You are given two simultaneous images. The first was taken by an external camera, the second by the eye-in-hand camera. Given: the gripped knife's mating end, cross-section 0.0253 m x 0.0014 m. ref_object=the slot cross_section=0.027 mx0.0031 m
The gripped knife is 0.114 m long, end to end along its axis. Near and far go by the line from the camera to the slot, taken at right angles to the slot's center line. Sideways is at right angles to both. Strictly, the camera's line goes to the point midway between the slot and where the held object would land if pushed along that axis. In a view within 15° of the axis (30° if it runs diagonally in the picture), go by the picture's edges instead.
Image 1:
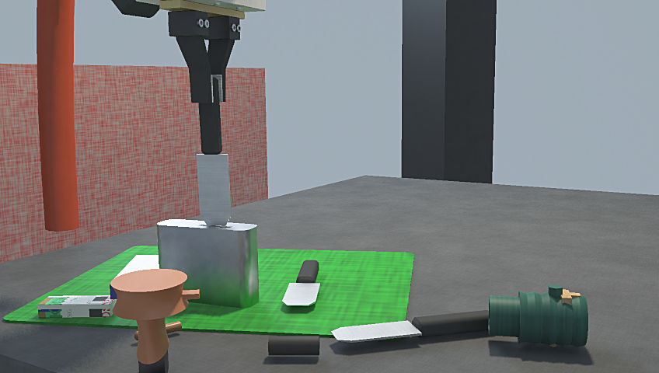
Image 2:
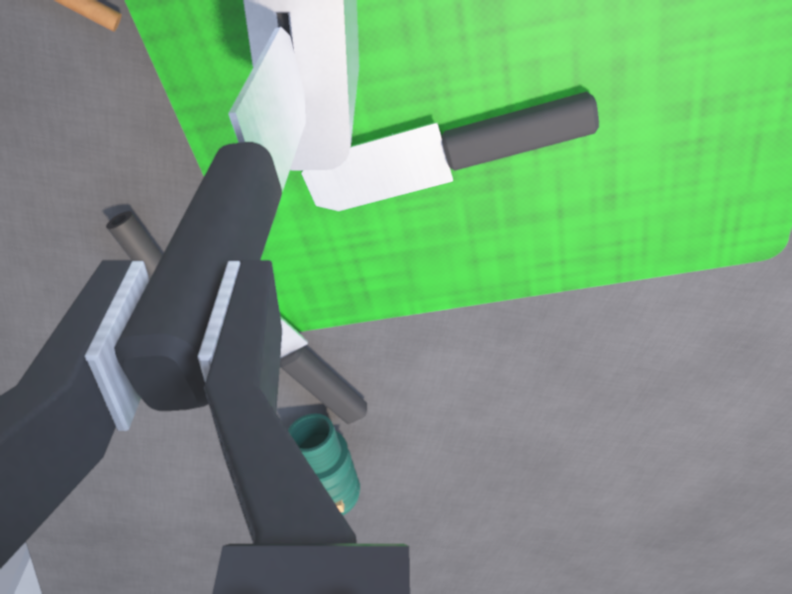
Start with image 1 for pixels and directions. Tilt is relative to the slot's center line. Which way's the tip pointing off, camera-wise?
Away from the camera.

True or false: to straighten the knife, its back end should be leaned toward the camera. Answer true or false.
false

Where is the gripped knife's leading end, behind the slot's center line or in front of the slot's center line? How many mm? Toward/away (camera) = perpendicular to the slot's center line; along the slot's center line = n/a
2 mm behind

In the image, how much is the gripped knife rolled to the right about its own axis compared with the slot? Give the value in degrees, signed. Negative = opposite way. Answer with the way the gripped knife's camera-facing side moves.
+9

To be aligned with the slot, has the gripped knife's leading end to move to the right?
no

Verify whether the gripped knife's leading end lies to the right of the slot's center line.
yes

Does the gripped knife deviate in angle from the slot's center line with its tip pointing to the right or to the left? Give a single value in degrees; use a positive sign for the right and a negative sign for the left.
+1

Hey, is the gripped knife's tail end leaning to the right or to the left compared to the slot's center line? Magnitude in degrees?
1° left

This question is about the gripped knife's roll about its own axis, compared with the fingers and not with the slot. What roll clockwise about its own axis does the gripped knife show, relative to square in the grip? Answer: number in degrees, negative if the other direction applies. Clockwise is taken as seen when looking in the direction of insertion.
-9

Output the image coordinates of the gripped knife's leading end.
[216, 225]

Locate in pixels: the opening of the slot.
[215, 226]

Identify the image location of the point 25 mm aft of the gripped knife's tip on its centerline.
[214, 193]

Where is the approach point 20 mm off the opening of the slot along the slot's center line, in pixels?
[214, 200]

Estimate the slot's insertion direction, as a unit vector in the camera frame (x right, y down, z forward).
[0.01, 0.99, 0.16]

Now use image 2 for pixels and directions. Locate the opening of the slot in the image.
[287, 66]

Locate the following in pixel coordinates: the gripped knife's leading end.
[296, 65]

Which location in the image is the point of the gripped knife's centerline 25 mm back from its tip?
[279, 105]

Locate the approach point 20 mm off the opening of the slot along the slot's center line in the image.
[277, 97]

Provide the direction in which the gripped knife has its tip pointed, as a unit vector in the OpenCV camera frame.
[0.05, -0.65, 0.76]

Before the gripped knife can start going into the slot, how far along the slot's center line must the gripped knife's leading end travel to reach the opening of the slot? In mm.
0 mm

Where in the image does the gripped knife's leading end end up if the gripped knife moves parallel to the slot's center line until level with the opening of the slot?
[296, 65]

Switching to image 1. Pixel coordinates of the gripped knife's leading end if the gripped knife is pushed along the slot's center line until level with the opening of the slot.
[216, 225]
